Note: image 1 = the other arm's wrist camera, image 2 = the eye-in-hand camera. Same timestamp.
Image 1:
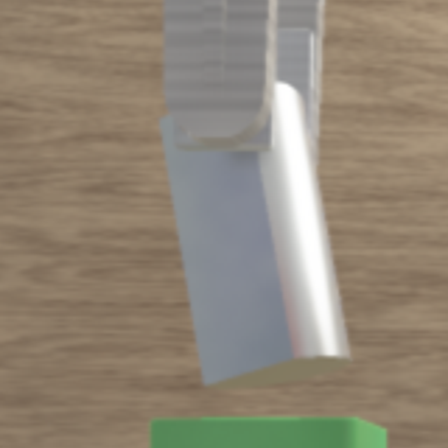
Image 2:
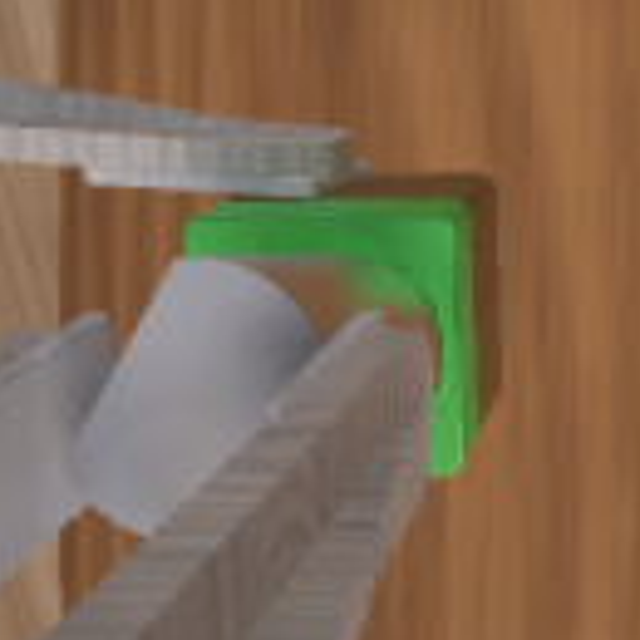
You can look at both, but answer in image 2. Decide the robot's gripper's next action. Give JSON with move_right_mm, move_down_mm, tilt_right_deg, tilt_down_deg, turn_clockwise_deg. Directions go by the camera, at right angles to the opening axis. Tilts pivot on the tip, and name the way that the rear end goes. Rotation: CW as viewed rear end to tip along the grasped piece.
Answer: {"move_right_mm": -3.2, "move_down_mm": 1.1, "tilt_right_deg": 0, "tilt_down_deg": 11, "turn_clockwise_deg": -29}
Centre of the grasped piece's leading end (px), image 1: [278, 372]
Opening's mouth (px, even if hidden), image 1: [278, 424]
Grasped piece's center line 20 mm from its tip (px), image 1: [258, 263]
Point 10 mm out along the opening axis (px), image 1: [279, 367]
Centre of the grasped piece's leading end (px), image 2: [330, 359]
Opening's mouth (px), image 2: [323, 348]
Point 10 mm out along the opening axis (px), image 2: [301, 369]
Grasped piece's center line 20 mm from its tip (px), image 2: [281, 373]
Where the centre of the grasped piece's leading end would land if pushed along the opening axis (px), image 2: [349, 339]
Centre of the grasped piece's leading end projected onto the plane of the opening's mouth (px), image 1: [277, 425]
